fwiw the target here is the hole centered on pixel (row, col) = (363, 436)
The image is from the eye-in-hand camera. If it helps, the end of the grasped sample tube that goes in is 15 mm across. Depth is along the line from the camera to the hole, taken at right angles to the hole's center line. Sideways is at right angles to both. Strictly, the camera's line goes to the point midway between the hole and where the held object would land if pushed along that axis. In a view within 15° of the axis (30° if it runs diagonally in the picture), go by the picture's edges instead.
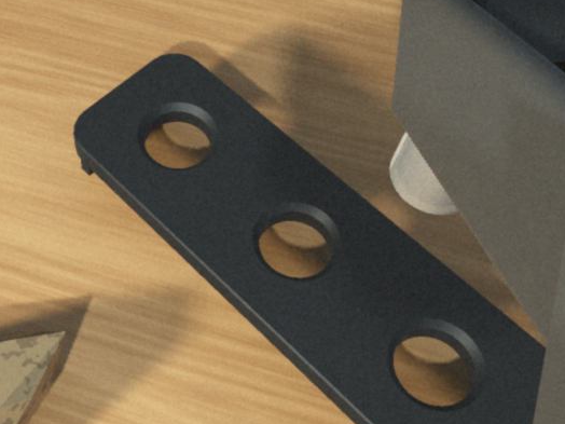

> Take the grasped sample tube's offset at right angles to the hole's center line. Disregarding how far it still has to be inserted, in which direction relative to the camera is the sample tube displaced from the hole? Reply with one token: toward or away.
away
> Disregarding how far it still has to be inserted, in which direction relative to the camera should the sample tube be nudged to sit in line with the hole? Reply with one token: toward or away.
toward
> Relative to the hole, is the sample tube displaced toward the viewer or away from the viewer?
Away from the viewer
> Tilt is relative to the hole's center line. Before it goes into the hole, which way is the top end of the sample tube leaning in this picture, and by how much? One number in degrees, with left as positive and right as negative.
-2.6°
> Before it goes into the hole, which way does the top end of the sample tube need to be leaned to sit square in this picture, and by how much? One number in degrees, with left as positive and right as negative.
2.6°
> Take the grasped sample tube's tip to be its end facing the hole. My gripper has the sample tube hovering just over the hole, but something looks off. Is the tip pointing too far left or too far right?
Too far left.
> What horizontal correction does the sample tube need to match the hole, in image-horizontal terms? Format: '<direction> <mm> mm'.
right 17 mm
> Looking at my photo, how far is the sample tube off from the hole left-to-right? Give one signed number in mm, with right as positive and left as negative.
-17 mm
